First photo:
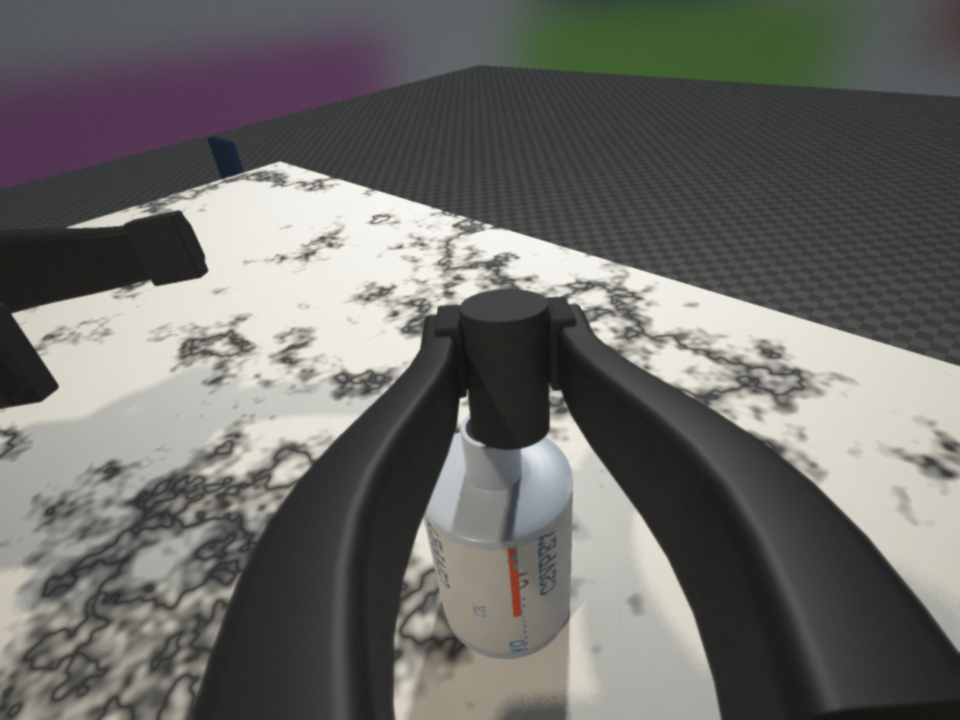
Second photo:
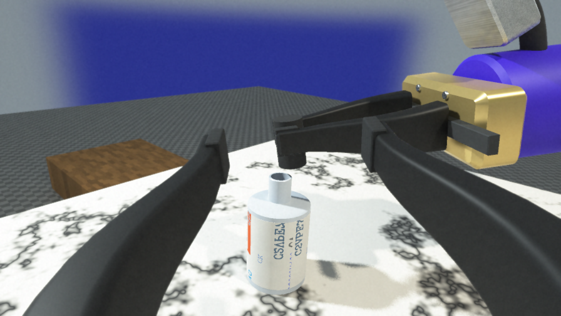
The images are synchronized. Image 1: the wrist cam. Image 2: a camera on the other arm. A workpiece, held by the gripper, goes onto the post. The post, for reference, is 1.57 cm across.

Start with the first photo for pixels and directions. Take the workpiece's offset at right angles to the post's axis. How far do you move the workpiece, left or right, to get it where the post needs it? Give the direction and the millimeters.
5.2 mm left

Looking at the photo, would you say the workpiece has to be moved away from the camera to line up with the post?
Yes

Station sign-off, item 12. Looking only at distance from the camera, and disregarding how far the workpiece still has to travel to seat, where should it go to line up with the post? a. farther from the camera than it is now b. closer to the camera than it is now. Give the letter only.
a

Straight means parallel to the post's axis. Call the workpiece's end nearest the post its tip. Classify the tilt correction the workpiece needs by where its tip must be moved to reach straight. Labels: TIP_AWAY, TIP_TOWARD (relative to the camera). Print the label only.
TIP_AWAY
